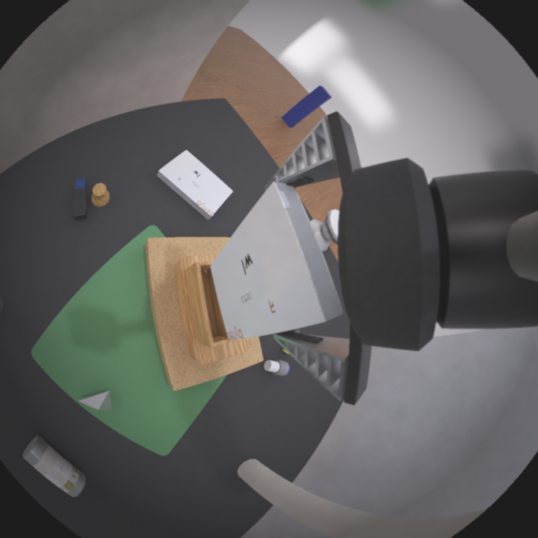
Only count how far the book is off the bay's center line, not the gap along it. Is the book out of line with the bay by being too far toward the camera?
No

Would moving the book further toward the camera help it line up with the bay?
Yes

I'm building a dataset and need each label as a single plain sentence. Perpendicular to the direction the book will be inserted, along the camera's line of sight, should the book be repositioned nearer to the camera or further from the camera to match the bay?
It should be repositioned nearer to the camera.

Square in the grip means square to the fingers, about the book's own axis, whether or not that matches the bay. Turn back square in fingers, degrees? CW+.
+2°

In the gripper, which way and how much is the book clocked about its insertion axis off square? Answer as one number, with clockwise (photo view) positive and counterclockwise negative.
-2°

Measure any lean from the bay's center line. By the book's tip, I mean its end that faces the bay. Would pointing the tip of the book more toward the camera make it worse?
No

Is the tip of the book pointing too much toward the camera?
No

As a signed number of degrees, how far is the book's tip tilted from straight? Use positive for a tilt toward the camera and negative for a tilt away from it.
-6°

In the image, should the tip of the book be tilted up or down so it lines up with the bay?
up

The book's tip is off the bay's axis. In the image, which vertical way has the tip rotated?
Down
